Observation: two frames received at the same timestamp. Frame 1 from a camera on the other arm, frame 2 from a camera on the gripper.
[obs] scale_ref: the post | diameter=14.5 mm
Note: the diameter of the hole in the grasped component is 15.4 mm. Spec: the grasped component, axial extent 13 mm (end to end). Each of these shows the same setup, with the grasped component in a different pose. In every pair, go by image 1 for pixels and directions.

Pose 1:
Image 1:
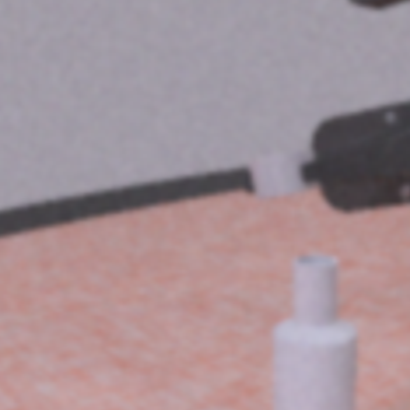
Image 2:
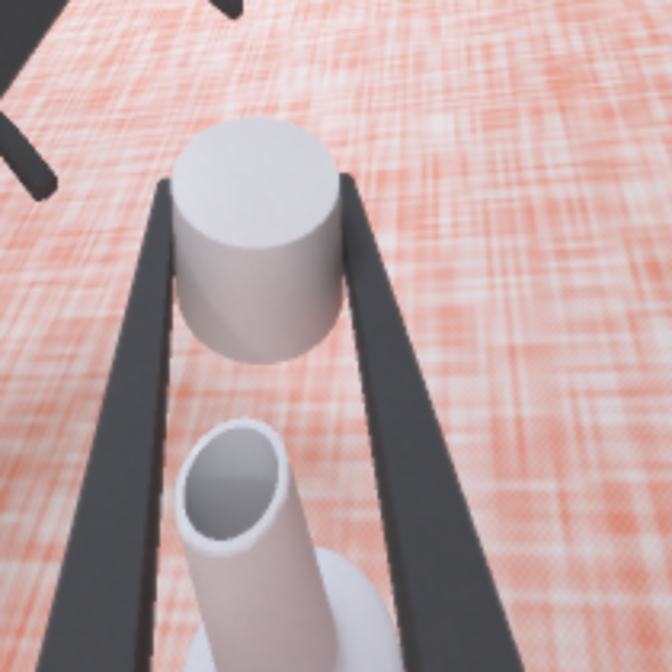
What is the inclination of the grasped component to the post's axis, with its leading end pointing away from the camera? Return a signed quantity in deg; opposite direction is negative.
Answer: -9

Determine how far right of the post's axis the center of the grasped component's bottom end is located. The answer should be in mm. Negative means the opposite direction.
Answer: -8.2

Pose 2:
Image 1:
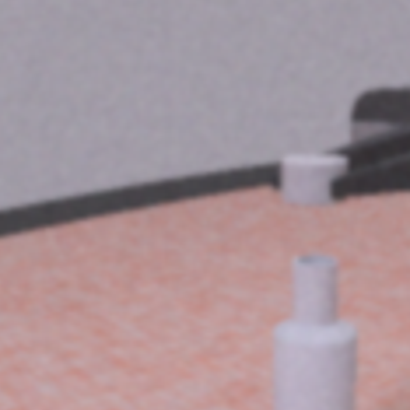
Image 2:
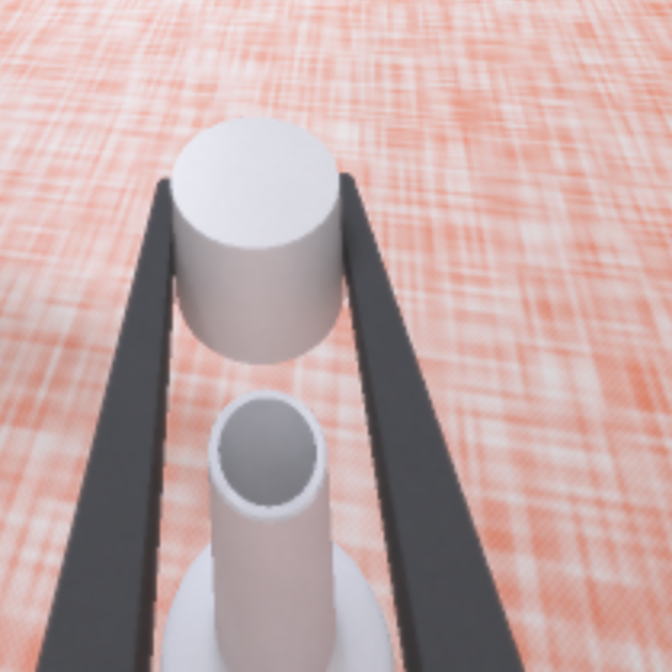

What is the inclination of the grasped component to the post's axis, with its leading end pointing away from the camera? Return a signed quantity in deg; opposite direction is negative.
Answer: 0

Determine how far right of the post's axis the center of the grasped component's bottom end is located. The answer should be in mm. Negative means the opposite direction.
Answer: 0.0

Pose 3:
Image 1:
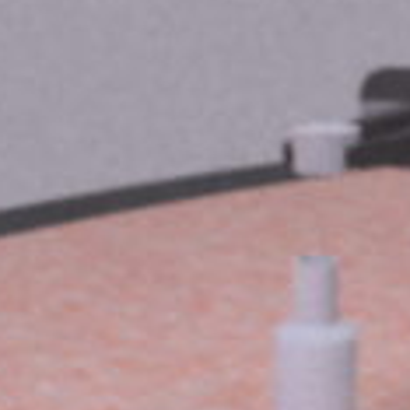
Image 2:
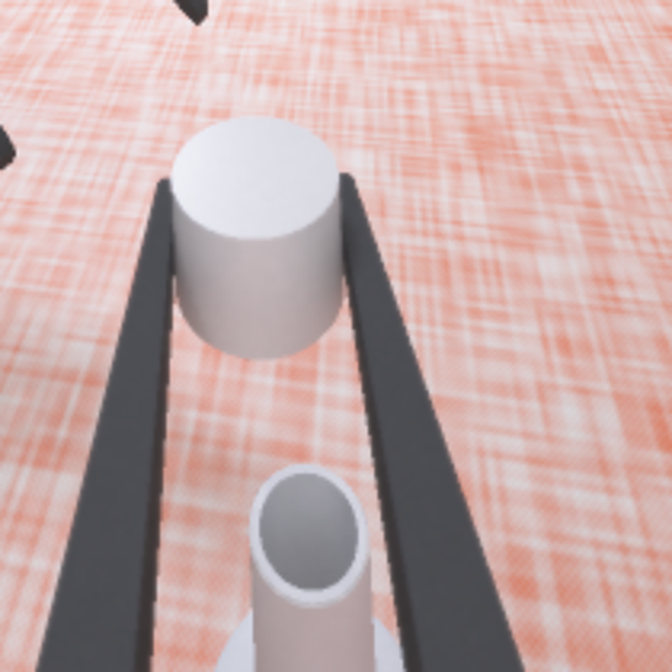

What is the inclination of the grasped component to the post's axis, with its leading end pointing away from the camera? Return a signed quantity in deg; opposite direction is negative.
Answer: 2

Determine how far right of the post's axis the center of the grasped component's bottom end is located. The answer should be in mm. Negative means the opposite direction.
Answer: 4.0
